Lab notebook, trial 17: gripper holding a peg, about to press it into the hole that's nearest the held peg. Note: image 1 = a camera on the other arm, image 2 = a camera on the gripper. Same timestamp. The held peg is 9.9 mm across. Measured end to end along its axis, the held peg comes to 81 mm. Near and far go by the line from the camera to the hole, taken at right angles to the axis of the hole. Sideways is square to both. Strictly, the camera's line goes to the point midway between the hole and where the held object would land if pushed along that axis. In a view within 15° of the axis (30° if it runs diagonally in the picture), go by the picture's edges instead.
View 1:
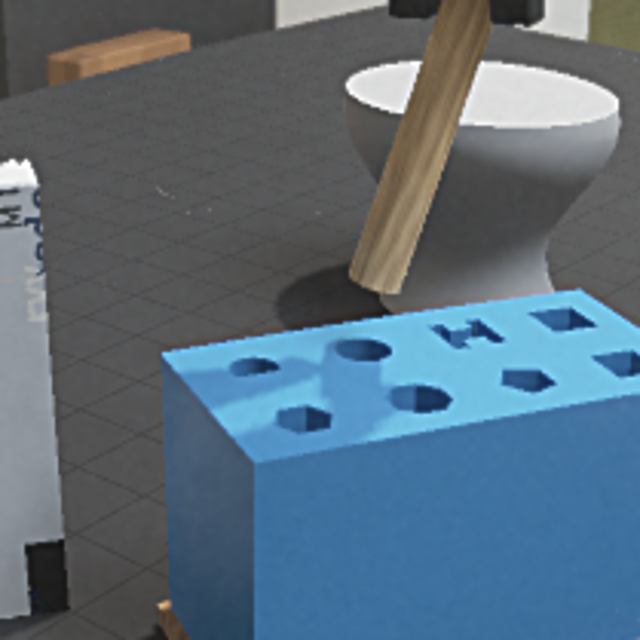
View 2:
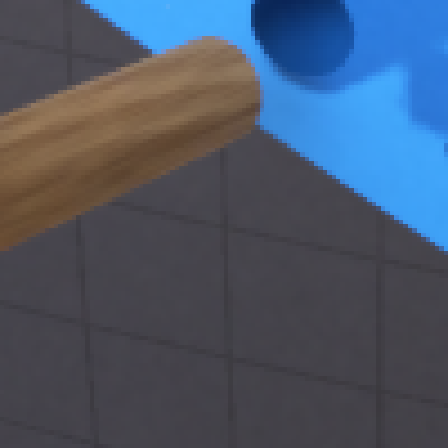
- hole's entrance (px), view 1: [363, 349]
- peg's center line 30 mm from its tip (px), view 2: [12, 178]
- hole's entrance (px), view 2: [302, 26]
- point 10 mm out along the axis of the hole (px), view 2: [266, 75]
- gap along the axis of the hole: 12.0 mm

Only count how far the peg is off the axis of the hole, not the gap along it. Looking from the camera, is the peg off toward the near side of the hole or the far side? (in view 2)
Far side
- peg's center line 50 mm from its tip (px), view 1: [461, 30]
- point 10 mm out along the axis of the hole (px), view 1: [365, 300]
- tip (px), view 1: [373, 282]

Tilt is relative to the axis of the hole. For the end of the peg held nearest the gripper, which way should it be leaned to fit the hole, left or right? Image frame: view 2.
right

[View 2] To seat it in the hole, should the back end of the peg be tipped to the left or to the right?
right
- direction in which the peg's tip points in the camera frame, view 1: [-0.27, 0.82, 0.50]
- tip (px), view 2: [217, 88]
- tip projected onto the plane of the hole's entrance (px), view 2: [262, 30]
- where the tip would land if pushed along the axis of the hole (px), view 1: [371, 341]

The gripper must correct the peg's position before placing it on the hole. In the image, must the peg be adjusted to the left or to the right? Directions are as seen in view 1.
To the left

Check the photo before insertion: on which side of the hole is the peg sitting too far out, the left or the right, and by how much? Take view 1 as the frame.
The right, 1.4 mm

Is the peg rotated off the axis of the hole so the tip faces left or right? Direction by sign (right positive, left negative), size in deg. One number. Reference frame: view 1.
-17

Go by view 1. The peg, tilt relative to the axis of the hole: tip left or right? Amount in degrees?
left, 17 degrees

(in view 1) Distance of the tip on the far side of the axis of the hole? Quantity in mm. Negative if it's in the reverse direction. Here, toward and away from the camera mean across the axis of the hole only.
4.1

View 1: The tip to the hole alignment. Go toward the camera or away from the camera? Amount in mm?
toward, 4.1 mm
